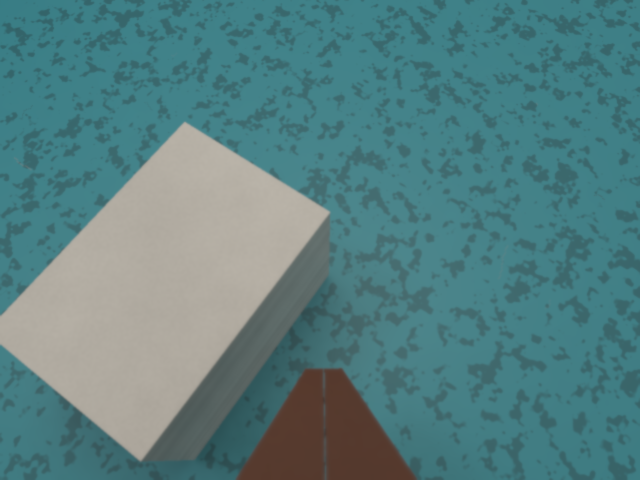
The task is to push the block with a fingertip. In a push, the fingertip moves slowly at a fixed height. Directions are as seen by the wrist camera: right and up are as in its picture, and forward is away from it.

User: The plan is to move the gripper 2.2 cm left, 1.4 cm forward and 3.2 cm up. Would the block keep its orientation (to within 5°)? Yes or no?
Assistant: No

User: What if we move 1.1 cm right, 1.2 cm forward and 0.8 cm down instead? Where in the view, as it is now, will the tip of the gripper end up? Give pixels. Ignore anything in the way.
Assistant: (367, 410)

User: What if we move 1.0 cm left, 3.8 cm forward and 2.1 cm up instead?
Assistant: (290, 283)
